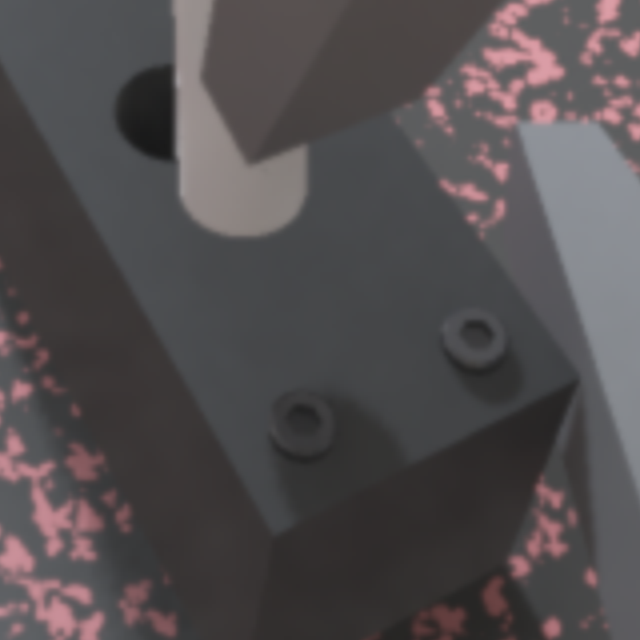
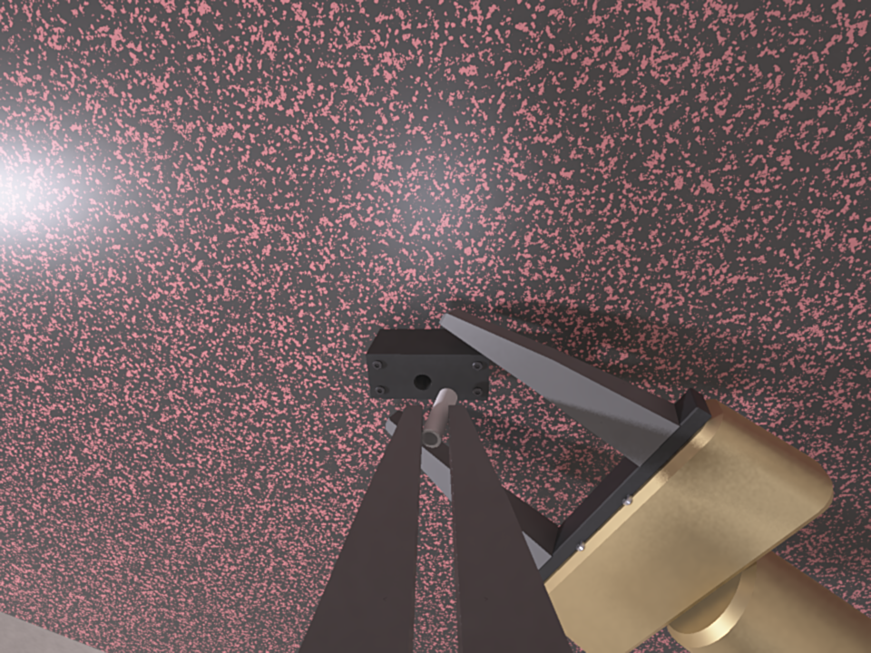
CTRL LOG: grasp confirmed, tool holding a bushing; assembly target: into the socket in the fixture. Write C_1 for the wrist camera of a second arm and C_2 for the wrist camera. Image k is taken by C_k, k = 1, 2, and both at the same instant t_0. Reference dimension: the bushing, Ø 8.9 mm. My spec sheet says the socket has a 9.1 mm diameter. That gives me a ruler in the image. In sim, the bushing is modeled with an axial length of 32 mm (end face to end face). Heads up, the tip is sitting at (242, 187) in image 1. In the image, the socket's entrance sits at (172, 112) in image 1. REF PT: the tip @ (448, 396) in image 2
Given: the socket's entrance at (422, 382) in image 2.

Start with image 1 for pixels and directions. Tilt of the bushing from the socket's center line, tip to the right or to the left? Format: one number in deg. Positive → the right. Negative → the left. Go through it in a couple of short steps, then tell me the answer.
Tip at (242, 187)
10 mm back along its center line: (242, 87)
If it were straight, that would be at (254, 104)
The difference has a component of 13.4 px to the left
At about 14.83 px/mm, that's 13.4 / 14.83 = 0.9 mm
Its rear end leans asin(0.9 / 10) = 5° that way, so its tip points to the right
Answer: 5
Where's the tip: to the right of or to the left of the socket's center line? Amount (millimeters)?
5.8 mm right
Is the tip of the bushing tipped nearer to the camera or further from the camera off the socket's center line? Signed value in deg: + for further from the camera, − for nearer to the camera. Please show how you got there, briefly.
If it were straight, the bushing would be seen about 33° from end-on
It's seen about 41° from end-on
Its rear end leans 41 - 33 = 8° further from the camera, so its tip points nearer to the camera
Answer: -8
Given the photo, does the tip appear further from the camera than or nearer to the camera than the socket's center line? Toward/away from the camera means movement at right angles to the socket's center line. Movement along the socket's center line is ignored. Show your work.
Image 1: tip at (242, 187), socket at (172, 112)
Image 2: tip at (448, 396), socket at (422, 382)
Let g be the gap along the axis, d the offset away from image 1's camera, and s the offset to the right in image 1
s ≈ 5.8 mm
In image 1 it looks -4.7 mm out along the axis: 0.57 g + 0.82 d - 0.03 s = -4.7
In image 2 it looks 3.8 mm out along the axis: 0.53 g - 0.3 d - 0.8 s = 3.8
Solving: g = 9.2 mm, d = -11.9 mm
Answer: nearer
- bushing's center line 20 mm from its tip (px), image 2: (437, 421)
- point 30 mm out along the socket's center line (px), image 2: (413, 418)
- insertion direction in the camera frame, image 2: [0.09, -0.39, 0.92]
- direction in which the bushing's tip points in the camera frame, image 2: [0.26, -0.38, 0.89]
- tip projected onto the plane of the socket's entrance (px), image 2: (449, 386)
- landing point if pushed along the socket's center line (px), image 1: (232, 256)
